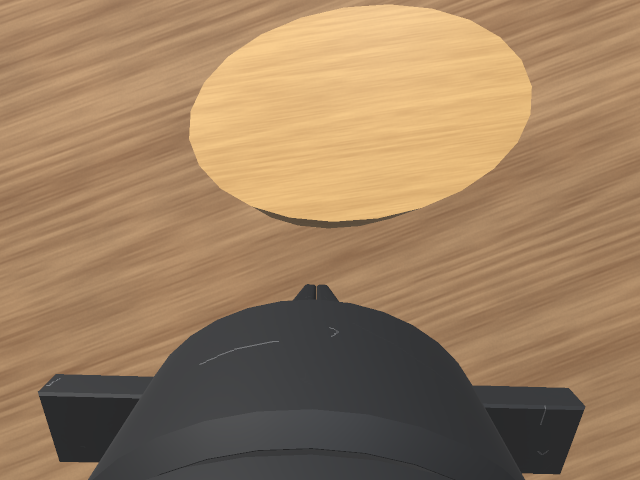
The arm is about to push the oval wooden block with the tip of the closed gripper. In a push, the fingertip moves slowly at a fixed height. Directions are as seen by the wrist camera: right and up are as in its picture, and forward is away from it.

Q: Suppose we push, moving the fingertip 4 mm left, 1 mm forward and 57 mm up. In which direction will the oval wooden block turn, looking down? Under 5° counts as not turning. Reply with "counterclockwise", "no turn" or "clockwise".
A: clockwise

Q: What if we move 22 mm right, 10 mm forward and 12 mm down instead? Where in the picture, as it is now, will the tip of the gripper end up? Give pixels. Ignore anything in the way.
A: [369, 318]
